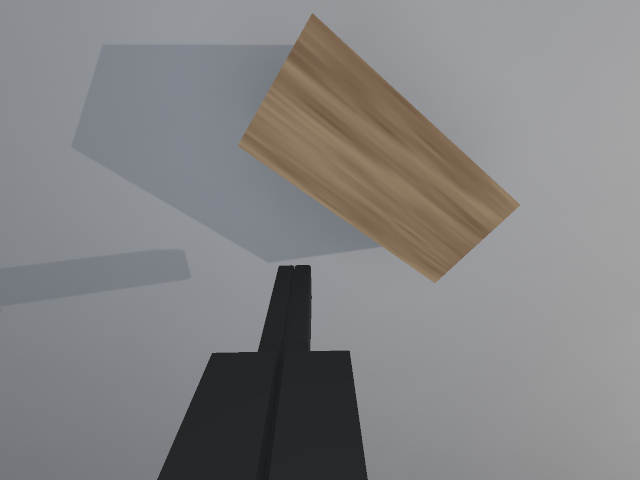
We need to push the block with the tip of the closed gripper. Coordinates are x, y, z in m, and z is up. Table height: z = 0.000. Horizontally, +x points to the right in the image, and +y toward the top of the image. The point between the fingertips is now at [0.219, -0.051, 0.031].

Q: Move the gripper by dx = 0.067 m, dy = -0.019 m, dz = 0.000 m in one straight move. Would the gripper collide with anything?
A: No.

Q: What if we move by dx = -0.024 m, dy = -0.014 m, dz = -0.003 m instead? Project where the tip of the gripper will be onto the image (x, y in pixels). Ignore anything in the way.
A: [245, 302]
